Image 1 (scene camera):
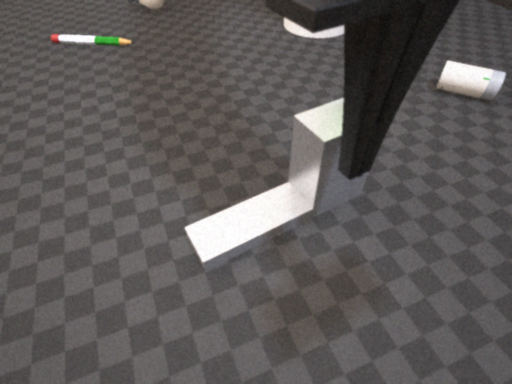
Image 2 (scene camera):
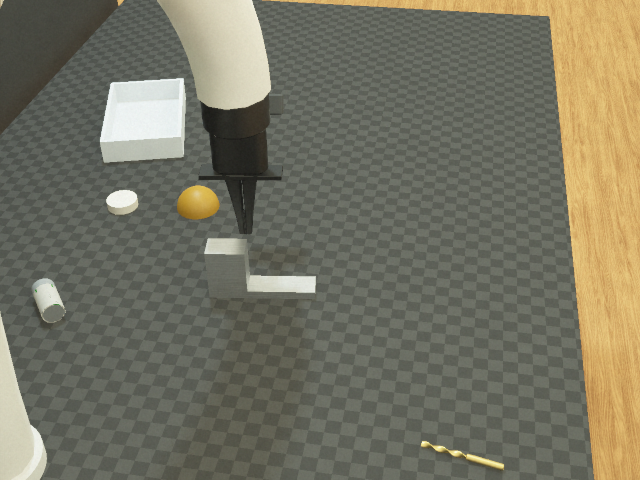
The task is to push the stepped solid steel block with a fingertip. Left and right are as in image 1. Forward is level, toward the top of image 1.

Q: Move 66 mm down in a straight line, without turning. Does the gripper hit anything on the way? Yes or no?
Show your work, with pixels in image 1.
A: Path of the gripper's tip: (353, 171) to (332, 244)
Height above the table: 59 mm to -7 mm
After 60 mm, a finger hits the table at (330, 233).
Answer: Yes
